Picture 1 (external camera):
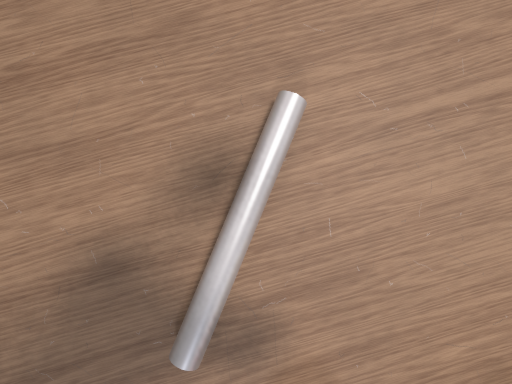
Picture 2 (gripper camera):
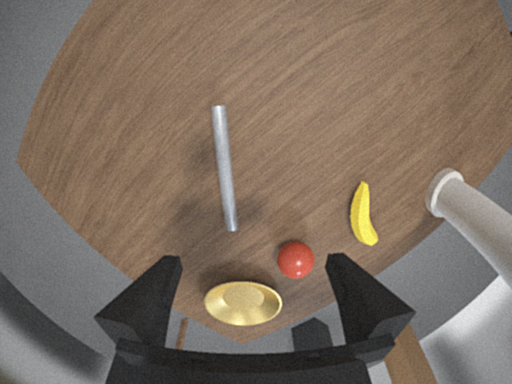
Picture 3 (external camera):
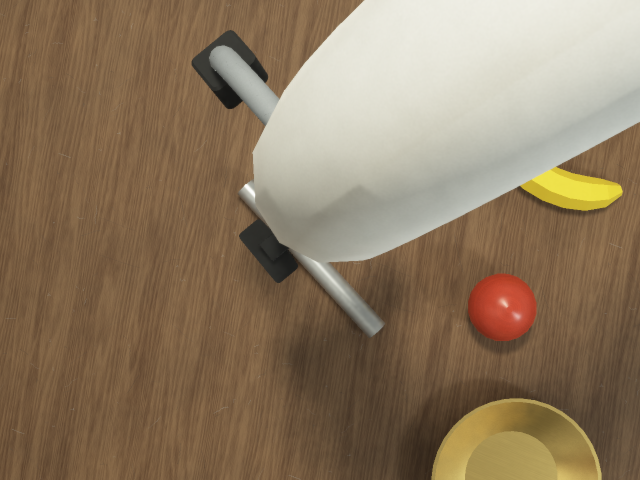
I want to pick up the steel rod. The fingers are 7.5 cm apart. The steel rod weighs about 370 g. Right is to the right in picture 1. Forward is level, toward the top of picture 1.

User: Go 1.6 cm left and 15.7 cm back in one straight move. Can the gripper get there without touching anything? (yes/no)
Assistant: yes
